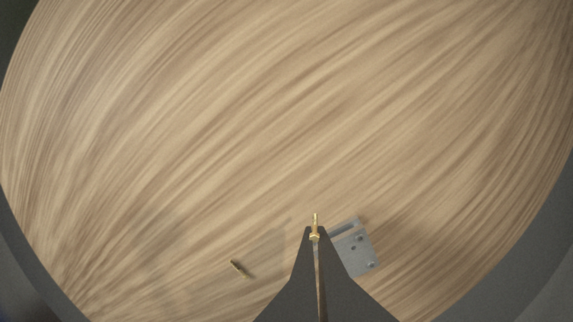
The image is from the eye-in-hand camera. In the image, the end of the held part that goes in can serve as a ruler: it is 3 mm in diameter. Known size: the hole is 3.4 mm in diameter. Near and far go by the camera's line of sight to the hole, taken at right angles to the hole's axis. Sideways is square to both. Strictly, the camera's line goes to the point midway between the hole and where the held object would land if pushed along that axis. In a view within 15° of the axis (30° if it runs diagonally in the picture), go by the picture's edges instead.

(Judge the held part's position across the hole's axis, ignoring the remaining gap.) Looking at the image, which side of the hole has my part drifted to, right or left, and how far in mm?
Left, 13.8 mm

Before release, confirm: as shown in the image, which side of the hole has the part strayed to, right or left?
Left

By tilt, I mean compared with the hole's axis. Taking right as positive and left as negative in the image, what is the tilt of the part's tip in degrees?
10°

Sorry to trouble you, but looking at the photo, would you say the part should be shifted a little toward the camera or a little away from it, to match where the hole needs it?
away
